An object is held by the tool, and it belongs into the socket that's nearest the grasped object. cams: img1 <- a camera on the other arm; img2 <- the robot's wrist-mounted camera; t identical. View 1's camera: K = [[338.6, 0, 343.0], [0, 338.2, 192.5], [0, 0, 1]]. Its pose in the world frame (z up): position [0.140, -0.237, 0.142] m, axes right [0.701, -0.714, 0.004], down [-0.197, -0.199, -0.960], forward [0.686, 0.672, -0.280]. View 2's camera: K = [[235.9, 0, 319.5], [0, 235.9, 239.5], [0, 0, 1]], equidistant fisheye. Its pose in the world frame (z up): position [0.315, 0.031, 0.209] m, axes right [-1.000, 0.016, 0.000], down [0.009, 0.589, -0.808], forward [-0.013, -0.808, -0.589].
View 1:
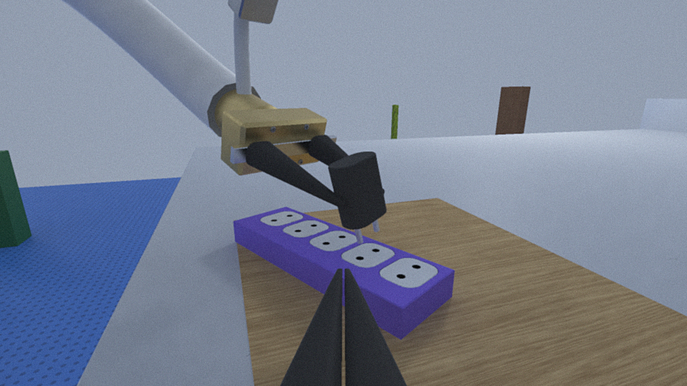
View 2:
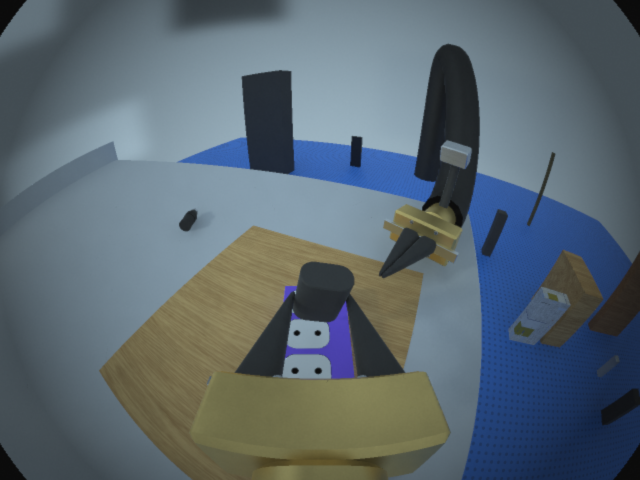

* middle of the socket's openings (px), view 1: [368, 254]
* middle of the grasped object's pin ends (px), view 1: [368, 236]
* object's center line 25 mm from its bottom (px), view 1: [362, 206]
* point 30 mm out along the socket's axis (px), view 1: [369, 218]
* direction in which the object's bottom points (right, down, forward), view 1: [0.21, 0.92, 0.33]
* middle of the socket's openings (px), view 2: [307, 333]
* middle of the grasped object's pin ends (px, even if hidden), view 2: [312, 318]
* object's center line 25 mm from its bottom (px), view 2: [317, 303]
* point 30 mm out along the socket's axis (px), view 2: [305, 314]
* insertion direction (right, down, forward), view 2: [0.00, 0.81, 0.59]
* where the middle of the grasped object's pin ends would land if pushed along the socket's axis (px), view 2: [312, 329]
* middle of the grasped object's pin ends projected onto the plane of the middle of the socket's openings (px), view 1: [368, 258]

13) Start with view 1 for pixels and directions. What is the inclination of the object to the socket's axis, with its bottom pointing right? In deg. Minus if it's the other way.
12

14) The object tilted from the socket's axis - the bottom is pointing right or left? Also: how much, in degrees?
12° right

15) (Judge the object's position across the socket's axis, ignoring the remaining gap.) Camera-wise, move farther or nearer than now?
Farther

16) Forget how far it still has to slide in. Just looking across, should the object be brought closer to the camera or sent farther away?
farther away

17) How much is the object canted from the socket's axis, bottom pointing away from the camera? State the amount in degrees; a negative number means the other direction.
4

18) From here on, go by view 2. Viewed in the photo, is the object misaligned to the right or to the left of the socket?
Right

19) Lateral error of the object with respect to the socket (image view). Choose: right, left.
Right
